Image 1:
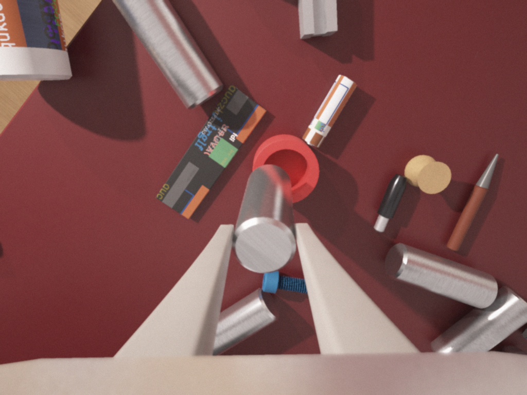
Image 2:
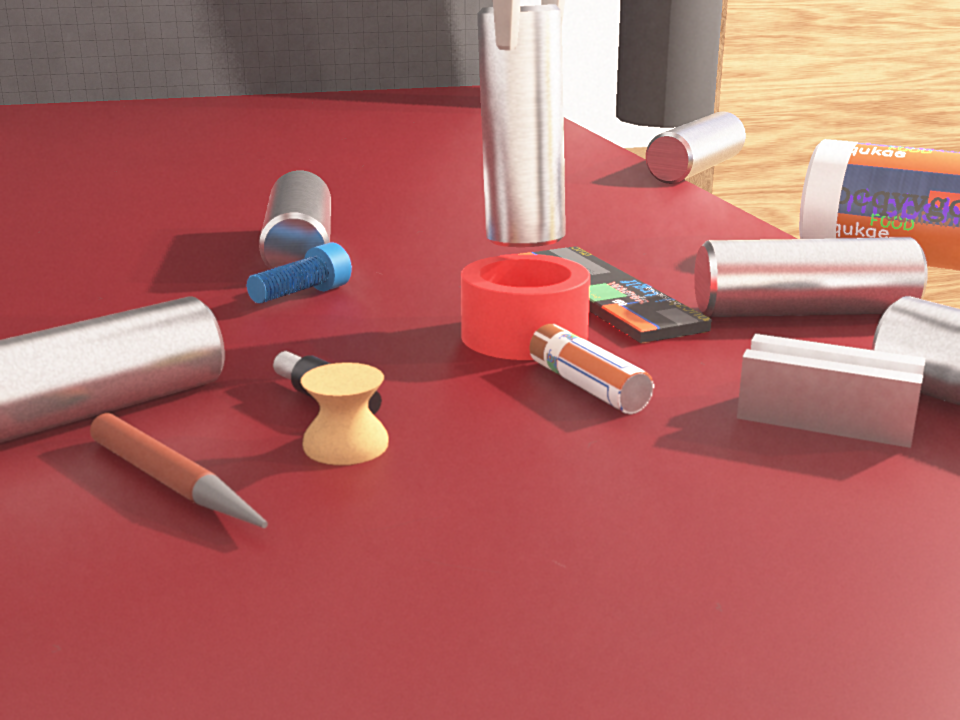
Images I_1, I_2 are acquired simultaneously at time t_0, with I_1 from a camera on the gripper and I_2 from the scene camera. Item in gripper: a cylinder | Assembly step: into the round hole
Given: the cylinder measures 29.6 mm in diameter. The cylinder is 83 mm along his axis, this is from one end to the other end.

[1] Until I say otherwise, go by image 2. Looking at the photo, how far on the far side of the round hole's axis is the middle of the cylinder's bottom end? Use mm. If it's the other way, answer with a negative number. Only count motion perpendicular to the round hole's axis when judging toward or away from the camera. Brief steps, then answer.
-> Image 2: leading end at (525, 240), round hole at (525, 272)
Image 1: leading end at (269, 184), round hole at (285, 172)
Let g be the gap along the axis, d the offset away from image 2's camera, and s the offset to the right in image 2
s ≈ 0.0 mm
In image 2 it looks 12.1 mm out along the axis: 0.95 g + 0.31 d = 12.1
In image 1 it looks -13.0 mm across the axis (right is positive): -0.98 d - 0.18 s = -13.0
Solving: g = 8.4 mm, d = 13.3 mm
Final answer: 13.3
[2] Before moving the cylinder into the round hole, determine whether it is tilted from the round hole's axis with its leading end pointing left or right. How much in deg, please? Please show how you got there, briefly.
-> Leading end at (525, 240)
50 mm back along its center line: (521, 102)
If it were straight, that would be at (528, 104)
The difference has a component of 6.3 px left
At about 2.8 px/mm, that's 6.3 / 2.8 = 2.2 mm
Its tail end leans asin(2.2 / 50) = 3° that way, so its leading end points right
Final answer: right, 3°
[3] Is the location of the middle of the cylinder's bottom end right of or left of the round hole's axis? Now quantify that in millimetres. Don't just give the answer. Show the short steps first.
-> Leading end at (525, 240), round hole at (525, 272)
Gap along the axis ≈ 8.5 mm
Pushed straight in, it lands at (525, 262)
Its miss has a component of 0.1 px right
Scale that way ≈ 2.71 px/mm
Offset = 0.1 / 2.71 = 0.0 mm
Final answer: 0.0 mm
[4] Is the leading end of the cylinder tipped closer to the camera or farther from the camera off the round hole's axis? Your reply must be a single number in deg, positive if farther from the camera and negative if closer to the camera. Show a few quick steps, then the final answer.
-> Leading end at (525, 240)
50 mm back along its center line: (521, 102)
If it were straight, that would be at (528, 104)
The difference has a component of 2.0 px farther from the camera
At about 0.47 px/mm, that's 2.0 / 0.47 = 4.3 mm
Its tail end leans asin(4.3 / 50) = 5° that way, so its leading end points closer to the camera
Final answer: -5
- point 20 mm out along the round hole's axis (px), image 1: (288, 180)
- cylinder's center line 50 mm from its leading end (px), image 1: (266, 216)
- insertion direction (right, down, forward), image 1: [0.00, -0.31, 0.95]
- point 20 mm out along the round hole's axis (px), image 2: (526, 219)
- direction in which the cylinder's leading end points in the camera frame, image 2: [0.04, 0.95, 0.30]
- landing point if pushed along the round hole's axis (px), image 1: (269, 181)
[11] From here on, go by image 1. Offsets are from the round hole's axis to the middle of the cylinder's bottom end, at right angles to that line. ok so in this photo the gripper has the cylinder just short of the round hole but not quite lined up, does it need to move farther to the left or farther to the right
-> farther to the right
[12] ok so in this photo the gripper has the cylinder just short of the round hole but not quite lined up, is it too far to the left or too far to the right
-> too far to the left
